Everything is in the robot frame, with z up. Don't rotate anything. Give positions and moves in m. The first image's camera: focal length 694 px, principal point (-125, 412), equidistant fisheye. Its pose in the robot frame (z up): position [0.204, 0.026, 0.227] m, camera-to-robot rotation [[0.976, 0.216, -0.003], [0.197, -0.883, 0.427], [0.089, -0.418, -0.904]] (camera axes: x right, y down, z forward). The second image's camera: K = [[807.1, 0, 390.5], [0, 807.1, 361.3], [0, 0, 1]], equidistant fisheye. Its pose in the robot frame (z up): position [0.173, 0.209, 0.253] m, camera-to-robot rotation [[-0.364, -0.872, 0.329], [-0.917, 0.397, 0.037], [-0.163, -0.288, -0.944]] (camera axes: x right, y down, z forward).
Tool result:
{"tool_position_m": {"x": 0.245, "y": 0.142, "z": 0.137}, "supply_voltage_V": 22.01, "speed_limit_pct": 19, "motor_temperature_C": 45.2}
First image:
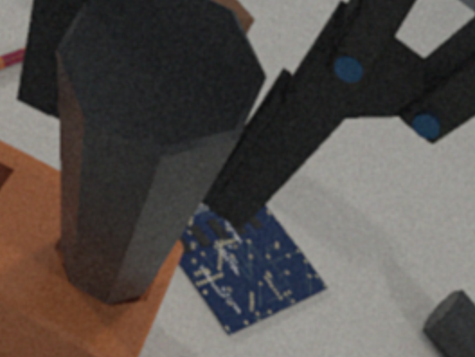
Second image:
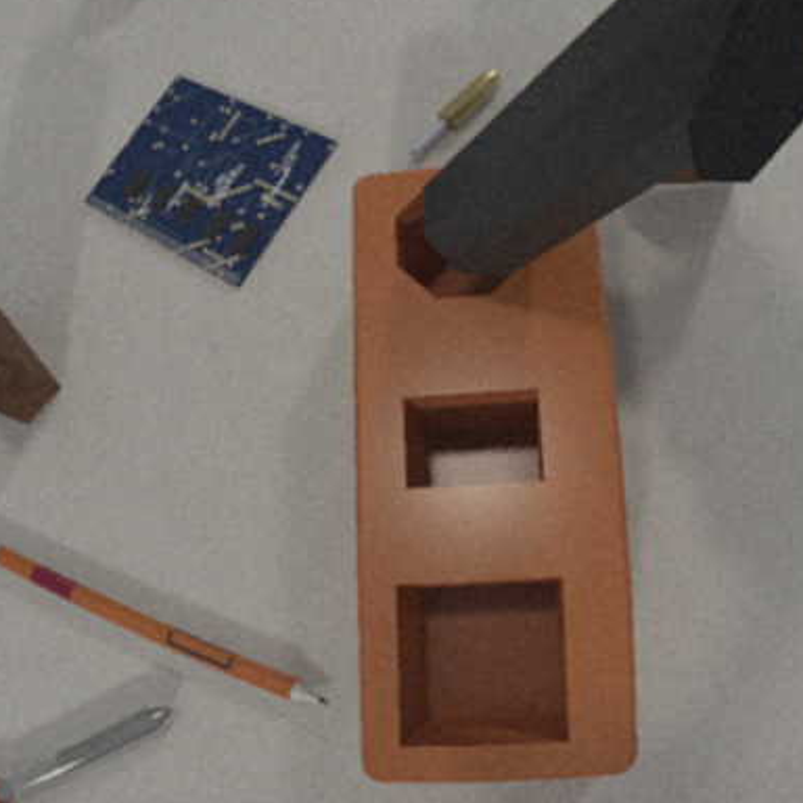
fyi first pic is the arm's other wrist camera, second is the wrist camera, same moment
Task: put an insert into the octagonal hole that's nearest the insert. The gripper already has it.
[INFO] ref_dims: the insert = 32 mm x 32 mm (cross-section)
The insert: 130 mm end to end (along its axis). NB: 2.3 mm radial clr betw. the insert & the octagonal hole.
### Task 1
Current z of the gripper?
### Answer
0.137 m
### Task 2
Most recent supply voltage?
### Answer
22.01 V
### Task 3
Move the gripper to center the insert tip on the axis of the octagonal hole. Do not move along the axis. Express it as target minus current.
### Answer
{"x": 0.002, "y": 0.005, "z": 0.000}
